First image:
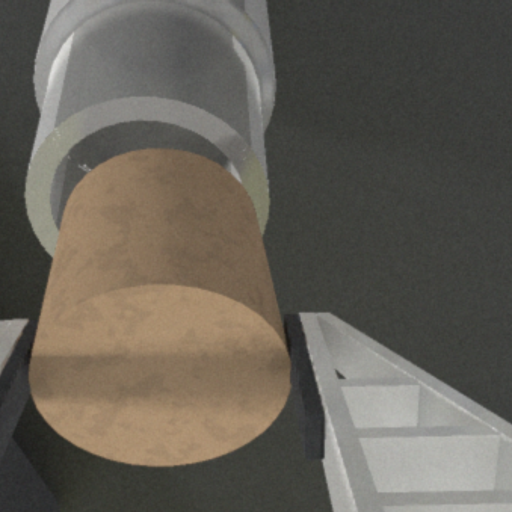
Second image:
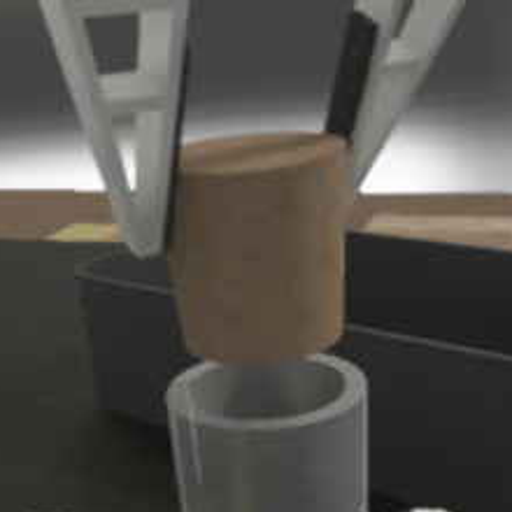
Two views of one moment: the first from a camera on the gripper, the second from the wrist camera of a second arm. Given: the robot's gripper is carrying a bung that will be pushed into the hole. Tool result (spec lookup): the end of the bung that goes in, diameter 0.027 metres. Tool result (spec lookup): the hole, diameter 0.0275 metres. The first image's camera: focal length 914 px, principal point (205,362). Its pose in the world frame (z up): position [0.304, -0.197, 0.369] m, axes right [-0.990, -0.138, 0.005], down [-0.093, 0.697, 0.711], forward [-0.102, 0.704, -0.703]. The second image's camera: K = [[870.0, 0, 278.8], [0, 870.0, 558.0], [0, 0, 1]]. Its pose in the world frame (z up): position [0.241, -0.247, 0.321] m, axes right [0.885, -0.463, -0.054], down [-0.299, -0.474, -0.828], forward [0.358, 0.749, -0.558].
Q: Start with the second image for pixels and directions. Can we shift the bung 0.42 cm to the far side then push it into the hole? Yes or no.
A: Yes. It's already straight, so go ahead.
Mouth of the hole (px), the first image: (147,206)
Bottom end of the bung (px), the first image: (160,232)
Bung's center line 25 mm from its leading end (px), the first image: (161,370)
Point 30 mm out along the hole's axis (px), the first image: (137,357)
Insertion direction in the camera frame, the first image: [-0.01, -0.71, 0.70]
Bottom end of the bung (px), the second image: (263,334)
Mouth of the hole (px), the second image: (266,386)
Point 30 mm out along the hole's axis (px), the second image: (254,200)
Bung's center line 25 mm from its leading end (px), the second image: (247,167)
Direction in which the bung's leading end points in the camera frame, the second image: [0.08, 0.82, 0.57]
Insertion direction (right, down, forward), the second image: [0.05, 0.83, 0.56]
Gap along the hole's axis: 1.06 cm
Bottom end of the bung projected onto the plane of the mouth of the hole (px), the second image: (267,395)
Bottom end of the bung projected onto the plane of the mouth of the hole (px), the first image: (162,185)
